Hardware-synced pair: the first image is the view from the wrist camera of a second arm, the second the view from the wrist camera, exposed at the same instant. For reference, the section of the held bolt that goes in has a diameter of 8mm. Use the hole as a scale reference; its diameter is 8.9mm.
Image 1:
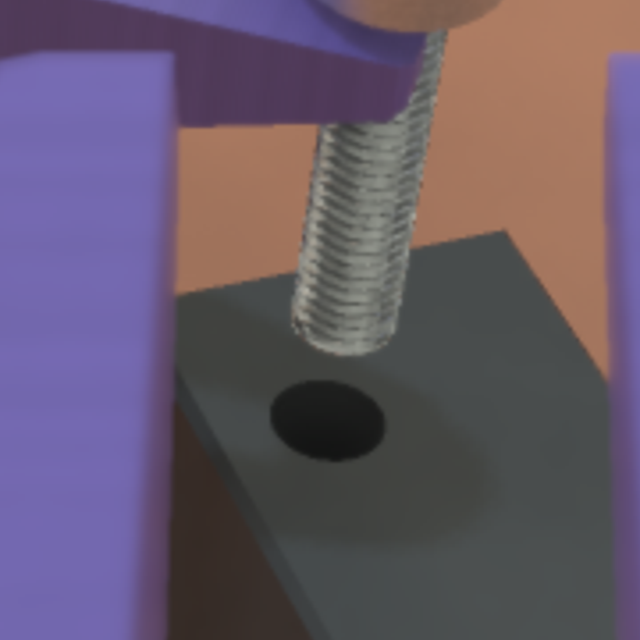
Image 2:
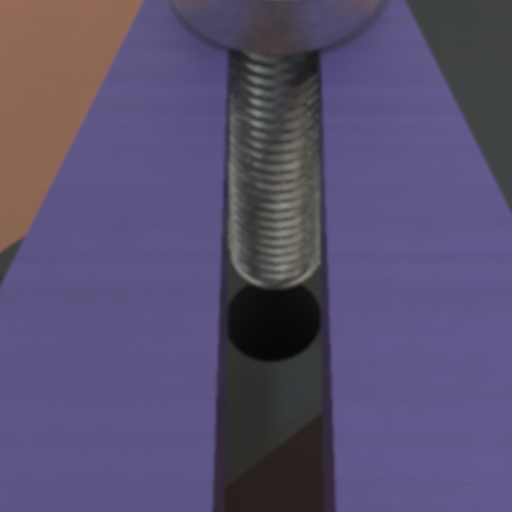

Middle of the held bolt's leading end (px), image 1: [343, 320]
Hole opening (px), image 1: [327, 420]
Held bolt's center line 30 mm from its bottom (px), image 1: [392, 15]
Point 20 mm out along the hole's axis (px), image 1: [363, 220]
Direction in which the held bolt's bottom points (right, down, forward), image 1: [-0.12, 0.68, 0.72]
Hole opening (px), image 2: [273, 318]
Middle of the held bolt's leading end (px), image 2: [275, 252]
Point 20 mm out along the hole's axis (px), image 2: [254, 193]
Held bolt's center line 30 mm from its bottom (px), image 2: [275, 21]
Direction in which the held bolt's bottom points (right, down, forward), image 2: [0.00, 0.62, 0.78]
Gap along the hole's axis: 11.1 mm
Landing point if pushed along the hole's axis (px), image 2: [284, 318]
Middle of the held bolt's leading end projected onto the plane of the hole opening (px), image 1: [324, 429]
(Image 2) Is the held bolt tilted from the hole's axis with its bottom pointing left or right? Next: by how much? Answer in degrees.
Left, 4°
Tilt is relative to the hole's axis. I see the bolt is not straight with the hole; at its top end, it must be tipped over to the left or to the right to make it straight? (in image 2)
It must be tipped to the left.
